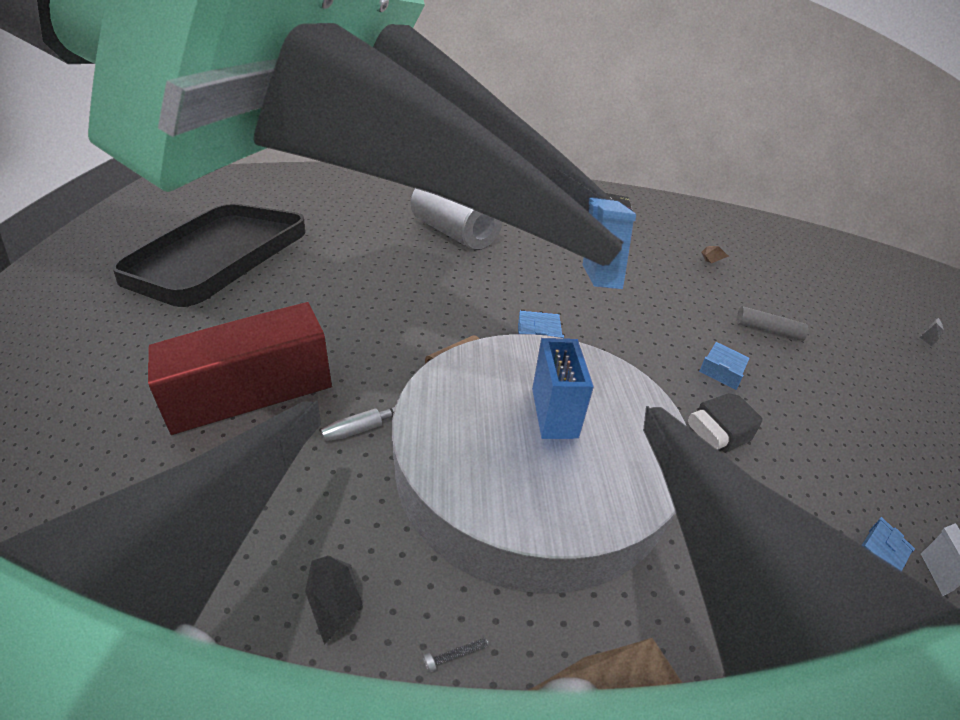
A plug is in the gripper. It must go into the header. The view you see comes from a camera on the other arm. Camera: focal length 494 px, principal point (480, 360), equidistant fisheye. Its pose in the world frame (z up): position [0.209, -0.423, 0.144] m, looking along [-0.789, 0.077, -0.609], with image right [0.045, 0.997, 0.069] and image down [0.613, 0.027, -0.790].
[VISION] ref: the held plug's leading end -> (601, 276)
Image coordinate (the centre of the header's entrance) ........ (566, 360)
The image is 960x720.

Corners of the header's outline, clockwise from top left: (548, 341), (572, 342), (585, 382), (558, 381)
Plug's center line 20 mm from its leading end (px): (610, 211)
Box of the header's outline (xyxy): [548, 341, 585, 382]
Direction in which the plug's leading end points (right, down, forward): [-0.06, 0.89, 0.45]
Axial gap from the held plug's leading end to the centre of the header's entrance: 31.6 mm
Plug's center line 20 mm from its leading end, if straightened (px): (614, 214)
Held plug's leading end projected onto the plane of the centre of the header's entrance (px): (582, 360)
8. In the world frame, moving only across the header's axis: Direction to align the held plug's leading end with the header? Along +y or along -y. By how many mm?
-y, 5.6 mm
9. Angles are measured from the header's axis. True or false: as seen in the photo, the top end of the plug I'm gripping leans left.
True
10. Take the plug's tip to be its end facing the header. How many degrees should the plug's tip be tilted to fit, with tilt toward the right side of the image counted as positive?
-3°
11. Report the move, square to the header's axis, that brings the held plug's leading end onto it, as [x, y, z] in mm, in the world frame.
[0.4, -5.6, 0.0]
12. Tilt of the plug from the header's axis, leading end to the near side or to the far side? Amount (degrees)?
Near side, 10 degrees
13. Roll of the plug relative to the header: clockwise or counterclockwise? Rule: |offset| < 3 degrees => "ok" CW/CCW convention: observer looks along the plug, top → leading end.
Clockwise
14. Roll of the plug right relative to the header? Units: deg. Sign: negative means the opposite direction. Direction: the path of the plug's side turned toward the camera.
-6
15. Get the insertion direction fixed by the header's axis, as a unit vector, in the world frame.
[0.00, 0.00, -1.00]
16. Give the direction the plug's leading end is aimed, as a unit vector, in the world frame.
[0.18, 0.00, -0.98]
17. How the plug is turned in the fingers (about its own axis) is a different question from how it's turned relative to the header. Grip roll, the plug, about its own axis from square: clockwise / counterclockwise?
Counterclockwise
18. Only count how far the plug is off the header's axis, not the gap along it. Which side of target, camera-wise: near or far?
Far.
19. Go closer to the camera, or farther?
Closer.
